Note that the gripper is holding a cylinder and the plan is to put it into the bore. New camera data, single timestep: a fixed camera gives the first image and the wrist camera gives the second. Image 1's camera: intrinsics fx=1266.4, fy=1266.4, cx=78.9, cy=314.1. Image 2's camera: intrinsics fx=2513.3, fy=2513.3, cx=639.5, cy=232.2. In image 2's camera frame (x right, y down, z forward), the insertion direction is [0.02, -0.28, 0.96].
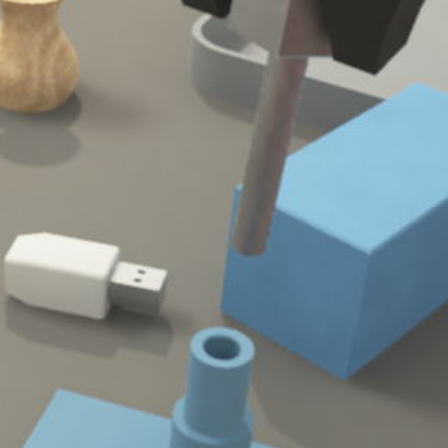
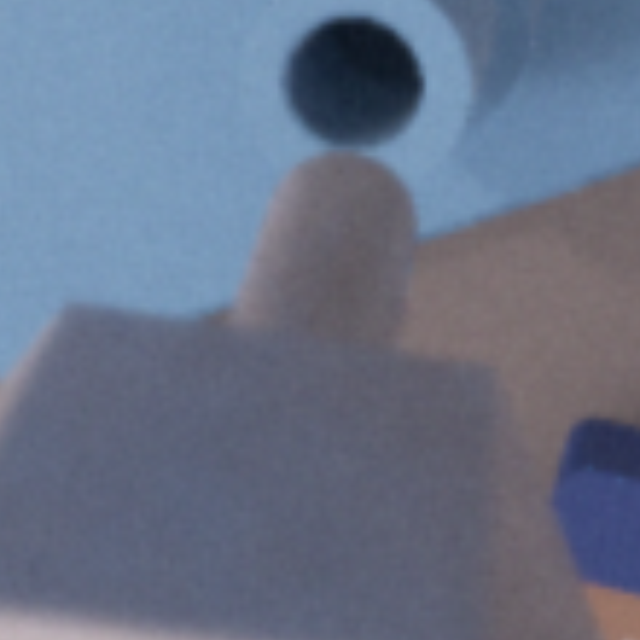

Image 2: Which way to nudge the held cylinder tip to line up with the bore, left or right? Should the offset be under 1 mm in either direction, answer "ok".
Left
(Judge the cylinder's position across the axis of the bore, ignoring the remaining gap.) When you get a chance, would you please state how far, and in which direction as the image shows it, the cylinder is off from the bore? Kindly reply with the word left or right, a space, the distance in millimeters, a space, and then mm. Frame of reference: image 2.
right 2.6 mm
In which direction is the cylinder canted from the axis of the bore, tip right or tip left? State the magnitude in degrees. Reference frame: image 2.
Left, 4°
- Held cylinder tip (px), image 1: (247, 249)
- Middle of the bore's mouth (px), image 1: (222, 347)
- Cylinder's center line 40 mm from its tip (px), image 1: (292, 37)
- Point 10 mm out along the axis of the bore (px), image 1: (227, 303)
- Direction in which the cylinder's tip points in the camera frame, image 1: [-0.09, 0.76, 0.64]
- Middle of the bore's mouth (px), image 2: (354, 84)
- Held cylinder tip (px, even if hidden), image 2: (344, 218)
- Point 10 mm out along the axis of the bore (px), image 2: (326, 133)
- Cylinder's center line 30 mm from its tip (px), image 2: (277, 491)
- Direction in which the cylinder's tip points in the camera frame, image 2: [-0.05, -0.28, 0.96]
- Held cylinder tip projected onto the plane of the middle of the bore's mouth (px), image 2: (406, 89)
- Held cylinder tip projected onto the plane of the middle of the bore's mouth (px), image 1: (233, 353)
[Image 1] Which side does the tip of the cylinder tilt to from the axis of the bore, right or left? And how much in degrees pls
Left, 4°
